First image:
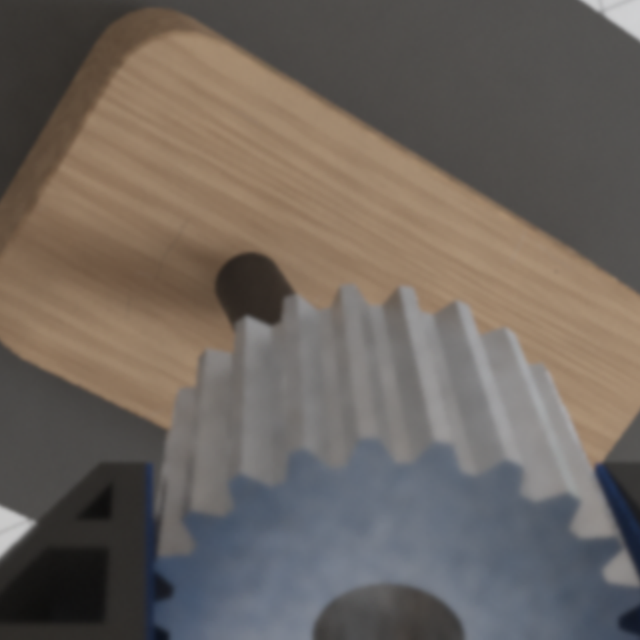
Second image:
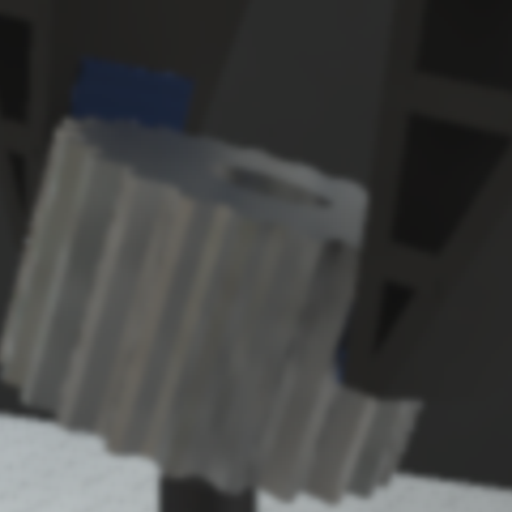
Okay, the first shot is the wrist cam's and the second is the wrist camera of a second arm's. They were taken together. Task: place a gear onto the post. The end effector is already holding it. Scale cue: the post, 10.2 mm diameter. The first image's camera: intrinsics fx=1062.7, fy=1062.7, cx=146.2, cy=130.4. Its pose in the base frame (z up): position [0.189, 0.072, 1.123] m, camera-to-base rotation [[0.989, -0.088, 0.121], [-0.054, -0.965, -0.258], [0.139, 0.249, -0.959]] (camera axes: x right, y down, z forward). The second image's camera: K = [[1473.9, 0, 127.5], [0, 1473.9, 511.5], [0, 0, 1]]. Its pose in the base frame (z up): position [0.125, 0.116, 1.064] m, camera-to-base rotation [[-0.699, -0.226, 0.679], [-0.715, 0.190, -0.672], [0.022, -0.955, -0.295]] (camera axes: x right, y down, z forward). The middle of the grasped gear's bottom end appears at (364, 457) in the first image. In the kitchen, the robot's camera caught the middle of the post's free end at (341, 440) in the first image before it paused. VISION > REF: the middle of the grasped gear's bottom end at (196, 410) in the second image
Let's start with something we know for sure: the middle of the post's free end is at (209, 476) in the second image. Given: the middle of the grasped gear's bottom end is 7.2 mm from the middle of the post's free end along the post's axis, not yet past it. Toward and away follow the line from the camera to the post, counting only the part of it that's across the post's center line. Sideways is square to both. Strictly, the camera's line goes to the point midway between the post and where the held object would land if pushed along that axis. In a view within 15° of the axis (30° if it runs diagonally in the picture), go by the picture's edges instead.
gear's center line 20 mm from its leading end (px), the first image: (384, 612)
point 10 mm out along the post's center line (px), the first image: (373, 493)
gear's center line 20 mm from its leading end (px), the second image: (258, 216)
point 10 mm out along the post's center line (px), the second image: (213, 379)
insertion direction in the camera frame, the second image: [-0.02, 0.96, 0.29]
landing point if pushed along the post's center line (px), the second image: (194, 480)
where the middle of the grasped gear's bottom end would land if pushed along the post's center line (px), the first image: (342, 421)
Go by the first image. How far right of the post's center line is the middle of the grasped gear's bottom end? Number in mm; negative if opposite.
1
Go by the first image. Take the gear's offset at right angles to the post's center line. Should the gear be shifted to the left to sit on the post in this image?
Yes
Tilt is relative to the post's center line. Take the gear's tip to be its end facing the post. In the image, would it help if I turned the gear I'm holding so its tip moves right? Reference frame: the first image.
No
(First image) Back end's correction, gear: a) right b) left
a
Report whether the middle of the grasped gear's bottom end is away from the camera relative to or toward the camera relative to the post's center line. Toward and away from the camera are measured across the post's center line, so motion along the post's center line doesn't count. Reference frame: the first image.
toward
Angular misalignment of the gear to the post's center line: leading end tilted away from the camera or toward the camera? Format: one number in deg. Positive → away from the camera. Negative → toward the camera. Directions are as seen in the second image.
5
